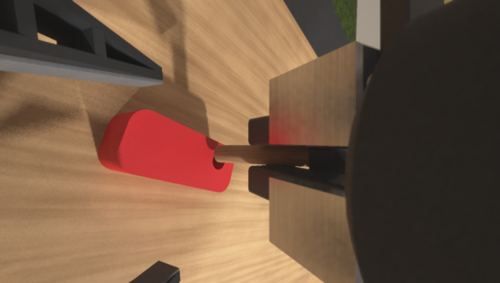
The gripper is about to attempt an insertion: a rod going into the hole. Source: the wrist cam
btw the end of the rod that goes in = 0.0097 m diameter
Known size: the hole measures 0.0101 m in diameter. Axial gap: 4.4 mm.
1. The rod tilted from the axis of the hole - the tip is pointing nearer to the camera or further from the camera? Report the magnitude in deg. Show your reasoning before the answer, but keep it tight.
If it were straight, the rod would be seen about 45° from end-on
It's seen about 52° from end-on
Its tail end leans 52 - 45 = 7° further from the camera, so its tip points nearer to the camera
=> Nearer, 7°
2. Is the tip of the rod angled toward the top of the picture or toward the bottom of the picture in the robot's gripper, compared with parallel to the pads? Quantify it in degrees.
0°
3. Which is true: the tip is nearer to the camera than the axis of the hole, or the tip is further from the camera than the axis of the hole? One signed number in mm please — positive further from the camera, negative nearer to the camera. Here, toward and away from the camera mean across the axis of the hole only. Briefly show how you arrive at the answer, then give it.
Tip at (219, 153), hole at (218, 161)
Gap along the axis ≈ 4.4 mm
Pushed straight in, it lands at (214, 153)
Its miss has a component of 5.4 px nearer to the camera
Scale that way ≈ 1.24 px/mm
Offset = 5.4 / 1.24 = 4.4 mm
=> -4.4
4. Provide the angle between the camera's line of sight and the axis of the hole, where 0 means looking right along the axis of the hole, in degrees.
45°
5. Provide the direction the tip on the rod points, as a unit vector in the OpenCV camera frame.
[-0.87, 0.01, 0.50]
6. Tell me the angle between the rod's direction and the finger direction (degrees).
32°
